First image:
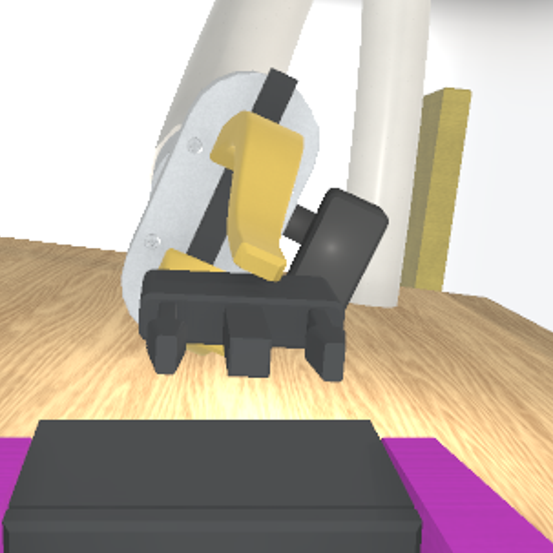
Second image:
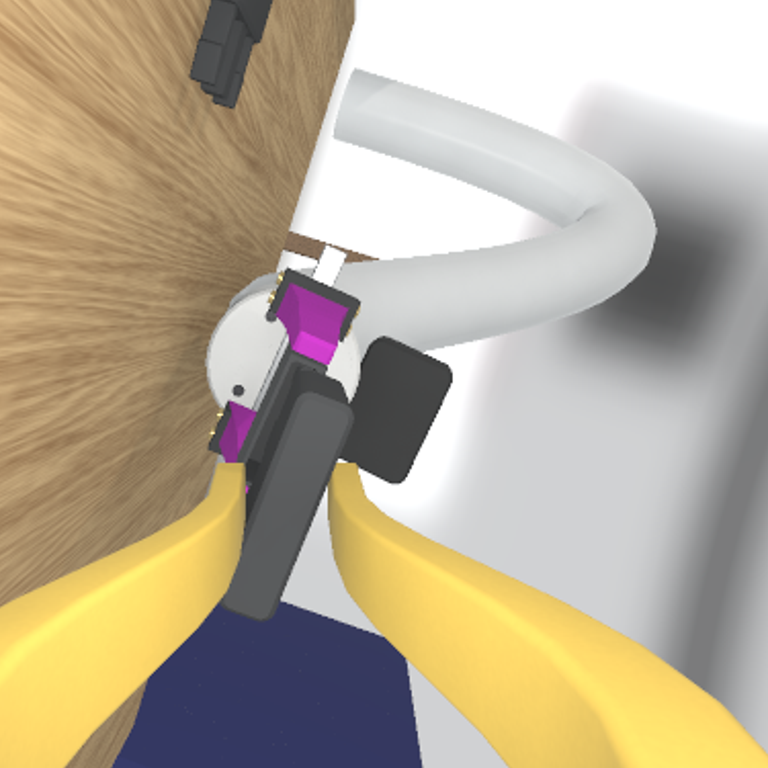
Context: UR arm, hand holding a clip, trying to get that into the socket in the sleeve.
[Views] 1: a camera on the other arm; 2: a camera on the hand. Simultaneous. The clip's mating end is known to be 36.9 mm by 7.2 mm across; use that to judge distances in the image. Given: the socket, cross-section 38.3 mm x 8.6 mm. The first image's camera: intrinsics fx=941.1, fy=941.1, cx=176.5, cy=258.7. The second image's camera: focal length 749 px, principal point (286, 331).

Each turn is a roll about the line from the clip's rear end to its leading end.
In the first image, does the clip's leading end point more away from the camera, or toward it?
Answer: toward
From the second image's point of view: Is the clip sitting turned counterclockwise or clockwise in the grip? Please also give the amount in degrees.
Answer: clockwise, 21.3°
